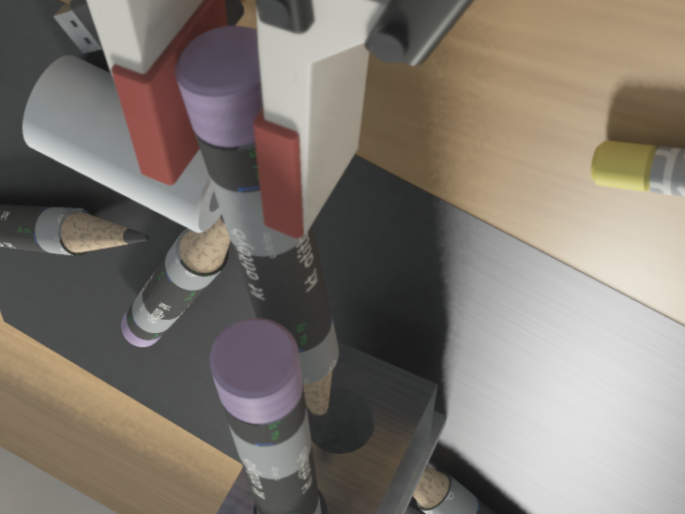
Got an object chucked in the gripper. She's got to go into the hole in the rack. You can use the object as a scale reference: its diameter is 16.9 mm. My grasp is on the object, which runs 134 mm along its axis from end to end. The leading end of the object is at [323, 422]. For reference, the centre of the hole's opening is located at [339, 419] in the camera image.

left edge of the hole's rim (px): [303, 422]
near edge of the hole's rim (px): [342, 453]
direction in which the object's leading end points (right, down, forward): [0.21, 0.60, 0.77]
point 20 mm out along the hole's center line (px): [337, 390]
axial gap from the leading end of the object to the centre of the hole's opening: 8.9 mm
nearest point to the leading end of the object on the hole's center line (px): [338, 407]
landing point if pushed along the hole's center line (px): [324, 434]
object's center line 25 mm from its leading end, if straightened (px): [318, 383]

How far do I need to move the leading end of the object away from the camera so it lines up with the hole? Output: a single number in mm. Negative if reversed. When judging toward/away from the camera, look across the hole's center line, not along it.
+4.2

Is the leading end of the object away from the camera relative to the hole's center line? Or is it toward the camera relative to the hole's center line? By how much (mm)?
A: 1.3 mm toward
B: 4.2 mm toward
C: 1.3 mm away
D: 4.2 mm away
B

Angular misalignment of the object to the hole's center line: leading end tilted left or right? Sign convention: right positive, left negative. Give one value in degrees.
+4

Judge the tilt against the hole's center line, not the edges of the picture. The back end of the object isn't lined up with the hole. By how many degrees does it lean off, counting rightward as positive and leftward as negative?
-4°

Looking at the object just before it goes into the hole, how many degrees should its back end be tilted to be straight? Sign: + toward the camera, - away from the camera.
+3°

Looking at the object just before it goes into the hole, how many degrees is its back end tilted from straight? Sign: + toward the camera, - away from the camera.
-3°
